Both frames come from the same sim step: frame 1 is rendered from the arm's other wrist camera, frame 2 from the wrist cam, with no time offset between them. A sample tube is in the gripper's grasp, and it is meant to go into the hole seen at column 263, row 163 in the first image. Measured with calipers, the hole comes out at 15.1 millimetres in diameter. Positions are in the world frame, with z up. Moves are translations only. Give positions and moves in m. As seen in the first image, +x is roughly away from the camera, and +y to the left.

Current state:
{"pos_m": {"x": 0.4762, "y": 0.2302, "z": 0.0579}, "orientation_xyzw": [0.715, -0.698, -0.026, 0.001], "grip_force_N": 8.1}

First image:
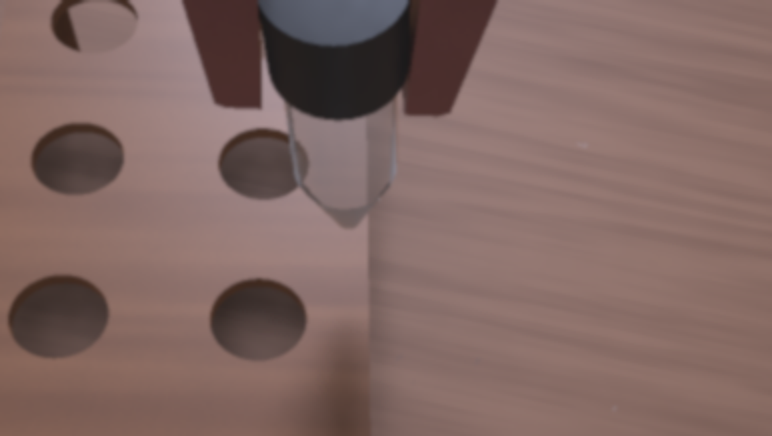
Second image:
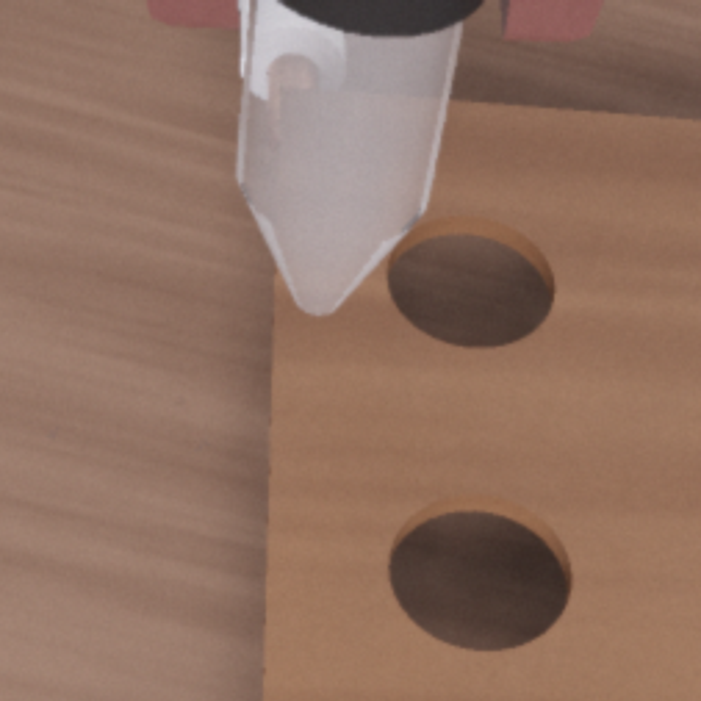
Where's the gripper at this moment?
{"x": 0.4762, "y": 0.2302, "z": 0.0579}
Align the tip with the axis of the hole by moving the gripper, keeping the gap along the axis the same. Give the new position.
{"x": 0.4949, "y": 0.2442, "z": 0.0579}
